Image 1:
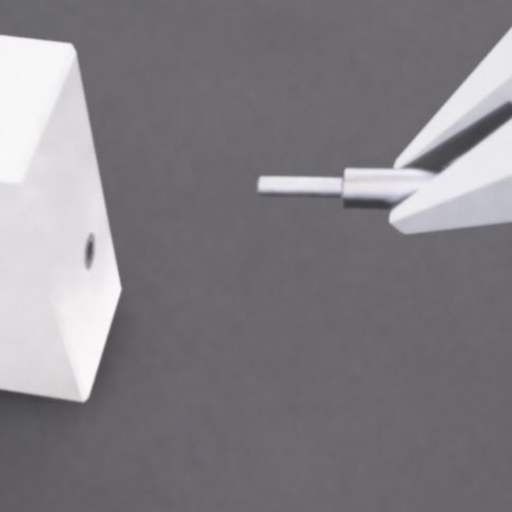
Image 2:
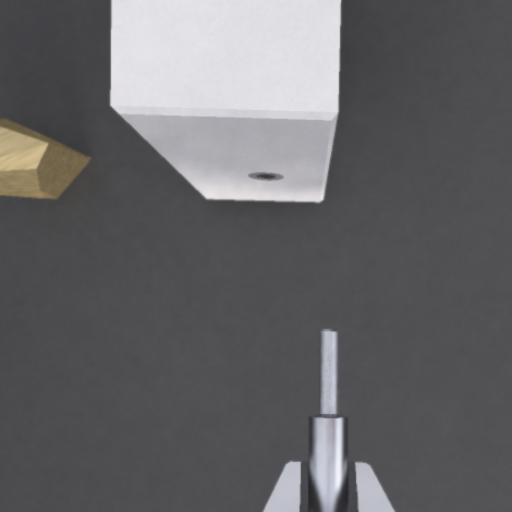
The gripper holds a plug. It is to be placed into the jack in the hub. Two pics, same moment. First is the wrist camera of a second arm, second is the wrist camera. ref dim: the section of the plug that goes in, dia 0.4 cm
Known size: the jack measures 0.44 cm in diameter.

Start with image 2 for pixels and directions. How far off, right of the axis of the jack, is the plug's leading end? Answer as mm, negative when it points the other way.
+15
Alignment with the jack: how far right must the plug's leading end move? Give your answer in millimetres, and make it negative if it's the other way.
-15
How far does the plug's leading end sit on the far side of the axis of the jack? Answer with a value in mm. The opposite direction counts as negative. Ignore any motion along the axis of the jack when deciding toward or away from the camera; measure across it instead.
-11
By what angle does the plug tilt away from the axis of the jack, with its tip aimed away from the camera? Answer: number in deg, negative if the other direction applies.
+8
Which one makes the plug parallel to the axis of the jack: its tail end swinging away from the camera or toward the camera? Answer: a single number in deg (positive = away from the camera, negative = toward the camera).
+8
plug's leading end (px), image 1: (257, 186)
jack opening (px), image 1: (89, 251)
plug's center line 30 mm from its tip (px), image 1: (405, 189)
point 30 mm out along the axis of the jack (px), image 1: (227, 270)
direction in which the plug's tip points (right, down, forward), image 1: [-0.98, -0.07, 0.19]
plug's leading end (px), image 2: (329, 329)
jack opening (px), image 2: (266, 176)
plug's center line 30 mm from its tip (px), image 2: (328, 476)
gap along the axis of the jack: 34 mm
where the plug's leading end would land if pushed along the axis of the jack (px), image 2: (333, 166)
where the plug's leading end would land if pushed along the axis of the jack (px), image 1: (100, 165)
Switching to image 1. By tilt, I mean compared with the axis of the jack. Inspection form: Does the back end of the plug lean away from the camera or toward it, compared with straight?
The back end leans 6° toward the camera.
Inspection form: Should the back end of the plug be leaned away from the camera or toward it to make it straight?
The back end should be leaned 6° away from the camera.
